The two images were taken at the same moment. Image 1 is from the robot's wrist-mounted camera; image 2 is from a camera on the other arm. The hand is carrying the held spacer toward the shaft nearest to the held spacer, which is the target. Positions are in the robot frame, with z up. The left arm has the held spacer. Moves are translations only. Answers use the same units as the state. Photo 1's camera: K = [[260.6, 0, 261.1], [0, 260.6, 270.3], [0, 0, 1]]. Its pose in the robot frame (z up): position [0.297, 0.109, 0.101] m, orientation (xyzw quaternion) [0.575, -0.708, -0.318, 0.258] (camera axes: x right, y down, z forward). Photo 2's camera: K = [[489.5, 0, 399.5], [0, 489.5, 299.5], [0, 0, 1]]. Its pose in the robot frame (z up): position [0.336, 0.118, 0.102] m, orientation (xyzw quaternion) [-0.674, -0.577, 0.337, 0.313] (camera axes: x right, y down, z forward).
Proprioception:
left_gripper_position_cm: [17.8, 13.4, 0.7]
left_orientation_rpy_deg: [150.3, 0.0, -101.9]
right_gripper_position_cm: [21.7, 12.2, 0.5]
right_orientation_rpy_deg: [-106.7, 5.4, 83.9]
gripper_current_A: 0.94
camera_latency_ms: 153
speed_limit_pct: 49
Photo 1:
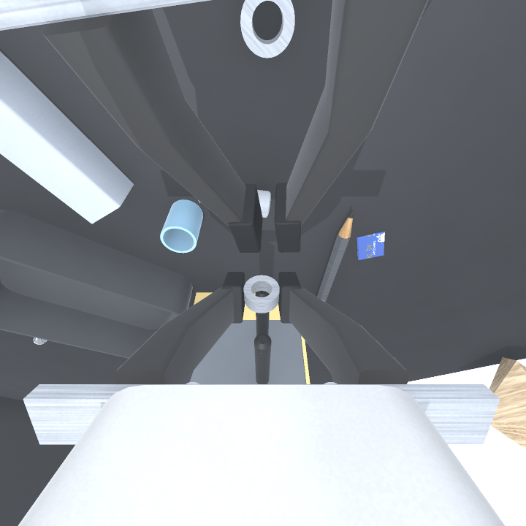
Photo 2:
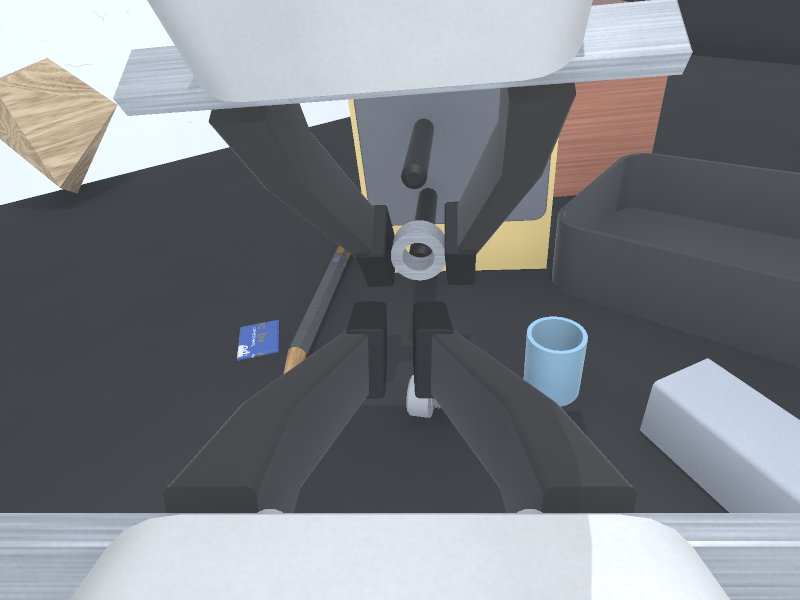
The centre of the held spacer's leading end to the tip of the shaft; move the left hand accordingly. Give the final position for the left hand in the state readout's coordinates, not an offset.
[17.6, 13.4, 0.0]
